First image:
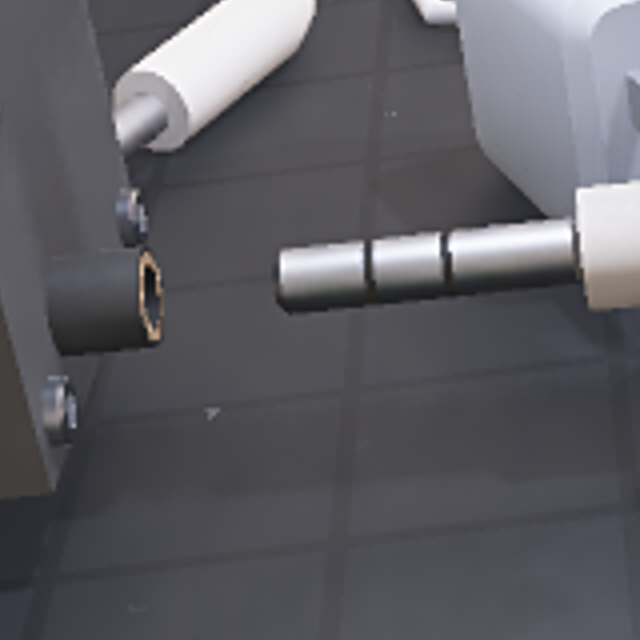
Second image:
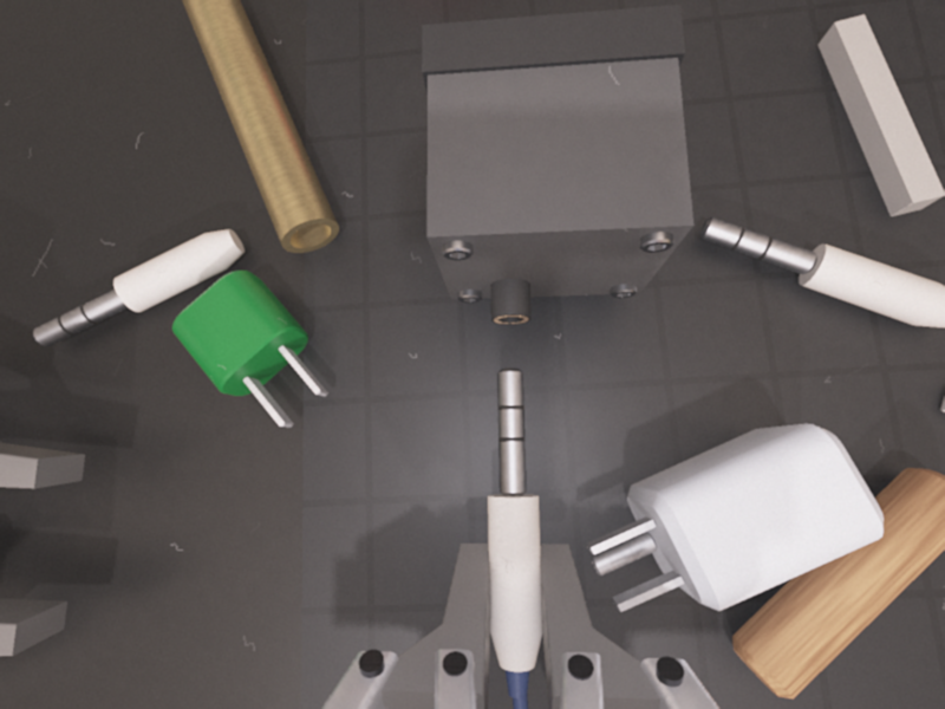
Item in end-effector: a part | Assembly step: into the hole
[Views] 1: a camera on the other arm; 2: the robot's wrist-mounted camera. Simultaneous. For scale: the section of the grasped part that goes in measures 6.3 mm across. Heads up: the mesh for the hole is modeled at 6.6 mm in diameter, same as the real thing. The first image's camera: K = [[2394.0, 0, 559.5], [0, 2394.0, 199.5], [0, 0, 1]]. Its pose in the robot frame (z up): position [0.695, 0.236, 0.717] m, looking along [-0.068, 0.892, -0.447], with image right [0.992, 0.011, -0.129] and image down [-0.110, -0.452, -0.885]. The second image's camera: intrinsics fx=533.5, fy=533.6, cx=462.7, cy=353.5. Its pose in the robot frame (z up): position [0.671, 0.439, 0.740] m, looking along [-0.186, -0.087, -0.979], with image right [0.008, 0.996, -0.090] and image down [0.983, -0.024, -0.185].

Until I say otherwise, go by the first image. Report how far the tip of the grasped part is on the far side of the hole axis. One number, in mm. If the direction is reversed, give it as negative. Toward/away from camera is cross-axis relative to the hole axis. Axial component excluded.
-1
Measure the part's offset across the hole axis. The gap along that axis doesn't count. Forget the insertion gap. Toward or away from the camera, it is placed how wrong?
Too much toward the camera
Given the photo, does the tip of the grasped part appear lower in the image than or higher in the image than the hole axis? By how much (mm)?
0 mm
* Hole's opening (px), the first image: (151, 296)
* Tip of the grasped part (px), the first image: (277, 283)
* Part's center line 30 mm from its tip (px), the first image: (584, 249)
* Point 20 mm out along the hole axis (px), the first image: (353, 274)
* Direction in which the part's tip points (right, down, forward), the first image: [-0.99, 0.11, 0.07]
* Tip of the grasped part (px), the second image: (510, 369)
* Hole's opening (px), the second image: (511, 319)
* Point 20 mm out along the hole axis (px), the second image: (513, 399)
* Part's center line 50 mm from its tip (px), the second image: (515, 586)
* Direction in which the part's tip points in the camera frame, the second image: [-0.01, -0.98, 0.19]
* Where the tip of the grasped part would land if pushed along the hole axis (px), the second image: (508, 319)
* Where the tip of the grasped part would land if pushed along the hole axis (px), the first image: (149, 297)
